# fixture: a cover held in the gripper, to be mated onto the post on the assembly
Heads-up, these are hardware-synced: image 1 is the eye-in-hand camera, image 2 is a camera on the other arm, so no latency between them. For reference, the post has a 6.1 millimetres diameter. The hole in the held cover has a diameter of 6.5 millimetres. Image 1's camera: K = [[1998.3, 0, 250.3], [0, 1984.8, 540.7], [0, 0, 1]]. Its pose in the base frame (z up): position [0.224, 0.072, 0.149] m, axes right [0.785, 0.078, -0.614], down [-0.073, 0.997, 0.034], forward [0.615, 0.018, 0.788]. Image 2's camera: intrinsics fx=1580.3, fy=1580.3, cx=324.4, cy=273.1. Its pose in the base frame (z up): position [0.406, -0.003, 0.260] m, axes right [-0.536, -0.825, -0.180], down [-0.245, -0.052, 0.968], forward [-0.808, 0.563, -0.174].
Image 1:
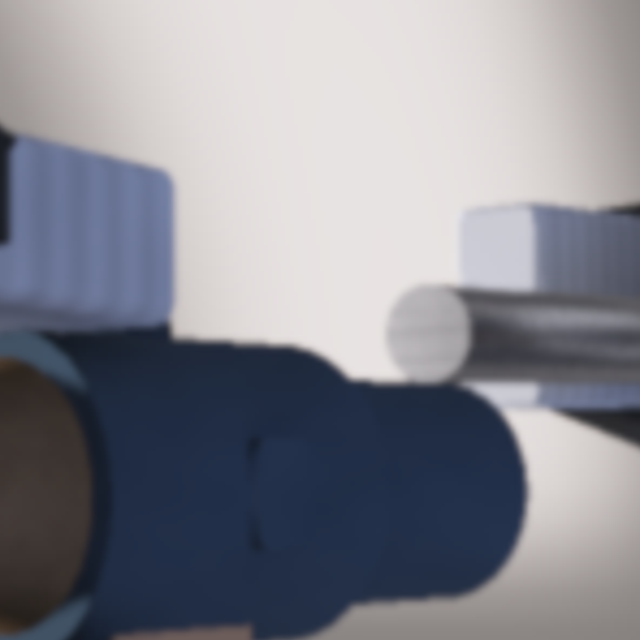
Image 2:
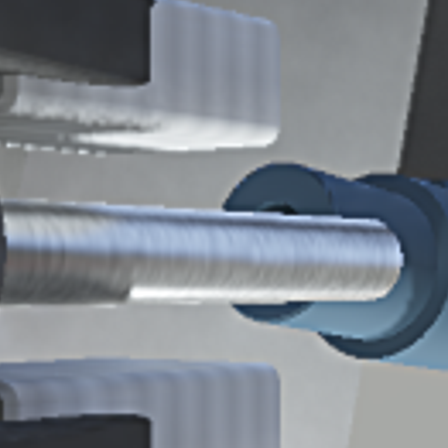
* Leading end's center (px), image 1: x=444, y=490
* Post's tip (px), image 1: x=426, y=333
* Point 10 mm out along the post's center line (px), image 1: x=330, y=329
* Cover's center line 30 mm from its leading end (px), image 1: x=56, y=495
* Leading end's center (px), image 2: x=272, y=241
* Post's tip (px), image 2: x=367, y=259
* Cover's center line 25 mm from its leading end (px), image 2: x=438, y=280
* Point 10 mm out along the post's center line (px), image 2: x=433, y=261
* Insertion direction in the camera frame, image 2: [-0.56, 0.00, -0.83]
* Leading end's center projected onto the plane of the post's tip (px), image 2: x=265, y=241
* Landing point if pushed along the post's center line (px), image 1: x=453, y=490
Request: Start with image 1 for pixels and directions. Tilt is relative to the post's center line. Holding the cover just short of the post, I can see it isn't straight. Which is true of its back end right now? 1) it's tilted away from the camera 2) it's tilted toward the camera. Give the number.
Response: 1
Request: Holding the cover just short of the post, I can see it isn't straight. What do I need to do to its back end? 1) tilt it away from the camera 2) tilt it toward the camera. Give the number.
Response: 2
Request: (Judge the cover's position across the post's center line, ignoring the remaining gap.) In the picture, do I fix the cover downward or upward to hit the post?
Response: Fix it upward in the picture.
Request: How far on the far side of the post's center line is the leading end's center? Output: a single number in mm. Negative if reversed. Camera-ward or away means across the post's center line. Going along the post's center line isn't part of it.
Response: -1.7
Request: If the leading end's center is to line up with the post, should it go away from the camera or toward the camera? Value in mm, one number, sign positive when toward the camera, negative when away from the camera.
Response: -1.7
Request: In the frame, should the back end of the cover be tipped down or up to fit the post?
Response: down
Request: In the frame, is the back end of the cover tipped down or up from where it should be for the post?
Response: up
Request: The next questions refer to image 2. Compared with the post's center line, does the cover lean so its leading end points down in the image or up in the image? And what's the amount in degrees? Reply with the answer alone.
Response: Up, 7°
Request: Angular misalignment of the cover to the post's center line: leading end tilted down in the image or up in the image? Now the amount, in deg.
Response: Up, 7°
